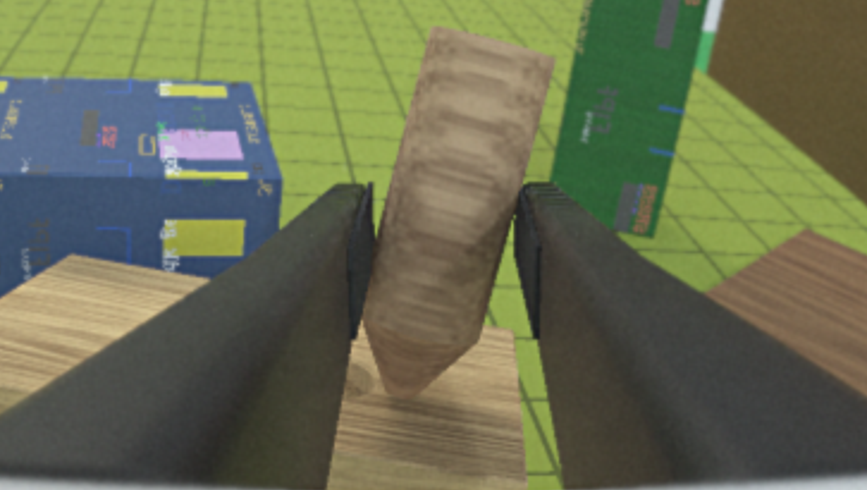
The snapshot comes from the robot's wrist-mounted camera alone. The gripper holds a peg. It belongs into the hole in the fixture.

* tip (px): (399, 393)
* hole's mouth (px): (304, 370)
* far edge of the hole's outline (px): (310, 347)
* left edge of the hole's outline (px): (234, 359)
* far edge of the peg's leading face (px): (399, 389)
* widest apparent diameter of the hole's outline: 142 px
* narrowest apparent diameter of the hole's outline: 50 px
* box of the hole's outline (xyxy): [234, 345, 375, 398]
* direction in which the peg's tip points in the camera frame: [-0.26, 0.96, 0.13]
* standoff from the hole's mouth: 0 mm
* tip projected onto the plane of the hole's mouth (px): (399, 396)
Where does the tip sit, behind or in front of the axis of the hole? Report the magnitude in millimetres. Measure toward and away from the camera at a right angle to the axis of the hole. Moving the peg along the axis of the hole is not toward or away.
5 mm in front
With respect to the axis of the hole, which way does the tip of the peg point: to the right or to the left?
left
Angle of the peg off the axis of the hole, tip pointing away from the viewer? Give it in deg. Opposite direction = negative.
-4
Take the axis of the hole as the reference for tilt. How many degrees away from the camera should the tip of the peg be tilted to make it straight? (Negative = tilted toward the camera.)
4°
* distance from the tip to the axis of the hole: 16 mm
